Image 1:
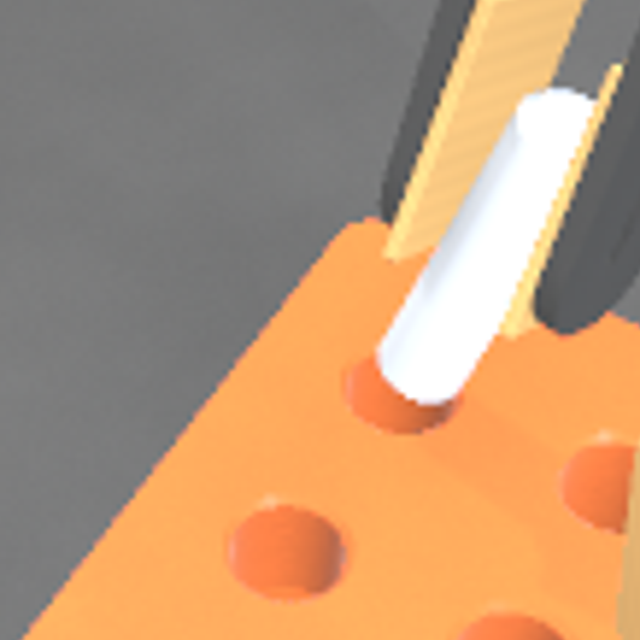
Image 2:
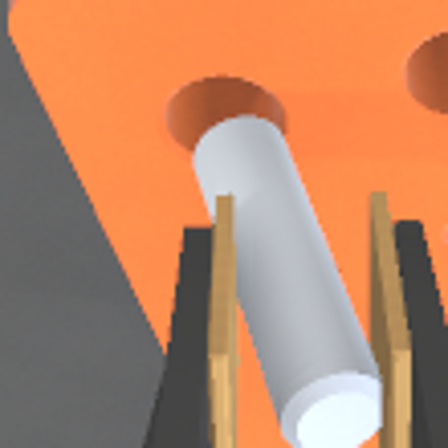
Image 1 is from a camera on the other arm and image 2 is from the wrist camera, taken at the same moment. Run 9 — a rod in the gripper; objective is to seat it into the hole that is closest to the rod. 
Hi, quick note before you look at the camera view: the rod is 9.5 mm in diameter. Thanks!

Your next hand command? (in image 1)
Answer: Swing the rod's rear end 15° left, pivoting on its tip. Move the rod 1 mm left. Then guide it straight in.
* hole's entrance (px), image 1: [401, 386]
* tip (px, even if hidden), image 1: [416, 371]
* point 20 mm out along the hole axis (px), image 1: [421, 256]
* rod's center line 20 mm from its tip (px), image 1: [490, 252]
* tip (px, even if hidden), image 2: [237, 148]
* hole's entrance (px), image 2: [222, 124]
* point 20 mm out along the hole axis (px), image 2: [220, 272]
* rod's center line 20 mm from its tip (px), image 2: [284, 277]
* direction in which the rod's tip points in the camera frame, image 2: [-0.24, -0.62, 0.75]
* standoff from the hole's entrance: 4 mm
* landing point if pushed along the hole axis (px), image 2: [237, 123]
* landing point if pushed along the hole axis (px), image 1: [413, 393]
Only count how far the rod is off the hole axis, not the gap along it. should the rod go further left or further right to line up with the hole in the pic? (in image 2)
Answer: further left
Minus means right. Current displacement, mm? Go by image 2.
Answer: -2 mm
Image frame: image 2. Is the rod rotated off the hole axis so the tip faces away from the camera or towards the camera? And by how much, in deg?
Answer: 8° away
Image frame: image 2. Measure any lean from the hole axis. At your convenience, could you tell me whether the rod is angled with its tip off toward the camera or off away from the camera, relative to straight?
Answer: Away
